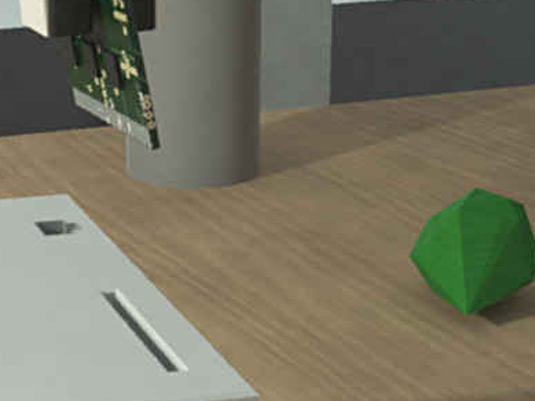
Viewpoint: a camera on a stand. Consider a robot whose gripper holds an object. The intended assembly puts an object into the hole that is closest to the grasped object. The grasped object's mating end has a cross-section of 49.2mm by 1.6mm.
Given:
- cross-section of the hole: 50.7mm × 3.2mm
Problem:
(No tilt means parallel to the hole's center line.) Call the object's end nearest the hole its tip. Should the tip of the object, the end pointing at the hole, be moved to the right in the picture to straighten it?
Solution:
No
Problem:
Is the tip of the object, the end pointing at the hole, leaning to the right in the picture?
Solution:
Yes
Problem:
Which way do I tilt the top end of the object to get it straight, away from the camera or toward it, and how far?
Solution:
Away from the camera, 1.8 degrees
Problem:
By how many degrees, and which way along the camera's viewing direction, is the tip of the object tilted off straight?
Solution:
1.8° away from the camera
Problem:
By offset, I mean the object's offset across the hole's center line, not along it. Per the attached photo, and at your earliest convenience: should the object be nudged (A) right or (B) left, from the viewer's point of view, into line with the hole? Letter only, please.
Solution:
A
